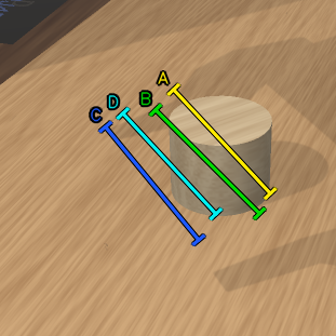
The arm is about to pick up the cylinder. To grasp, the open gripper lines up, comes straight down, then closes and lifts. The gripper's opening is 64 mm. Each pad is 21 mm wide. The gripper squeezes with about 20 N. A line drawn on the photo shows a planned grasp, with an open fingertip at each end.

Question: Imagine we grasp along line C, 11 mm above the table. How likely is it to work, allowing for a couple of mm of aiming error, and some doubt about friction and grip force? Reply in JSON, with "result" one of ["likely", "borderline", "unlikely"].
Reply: {"result": "unlikely"}
